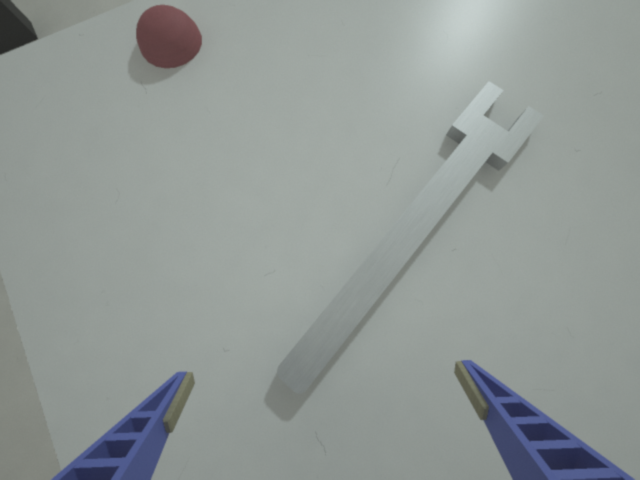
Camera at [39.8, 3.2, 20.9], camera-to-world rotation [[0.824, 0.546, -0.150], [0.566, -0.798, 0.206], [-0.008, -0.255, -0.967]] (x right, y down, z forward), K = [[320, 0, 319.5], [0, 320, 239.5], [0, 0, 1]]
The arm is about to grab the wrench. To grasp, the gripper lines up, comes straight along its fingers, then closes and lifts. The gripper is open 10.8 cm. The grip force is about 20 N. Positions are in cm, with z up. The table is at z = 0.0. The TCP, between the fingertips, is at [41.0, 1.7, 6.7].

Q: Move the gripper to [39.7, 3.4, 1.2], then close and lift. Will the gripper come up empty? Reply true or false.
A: true
